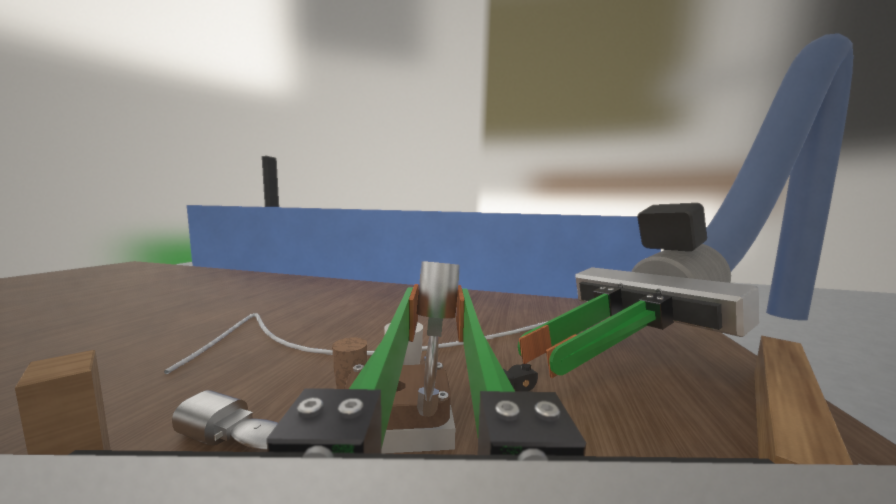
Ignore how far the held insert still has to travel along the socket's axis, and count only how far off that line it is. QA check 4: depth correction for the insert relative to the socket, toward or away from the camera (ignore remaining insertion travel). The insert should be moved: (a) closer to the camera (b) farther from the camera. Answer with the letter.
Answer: b
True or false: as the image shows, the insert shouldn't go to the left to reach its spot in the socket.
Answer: False
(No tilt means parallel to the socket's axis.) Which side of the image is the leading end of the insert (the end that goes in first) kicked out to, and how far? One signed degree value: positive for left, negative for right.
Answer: 5°
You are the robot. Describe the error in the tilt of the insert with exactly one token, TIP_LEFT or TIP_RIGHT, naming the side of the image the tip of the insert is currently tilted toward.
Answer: TIP_LEFT
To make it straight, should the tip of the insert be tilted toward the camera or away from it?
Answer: The tip should be tilted 10° away from the camera.
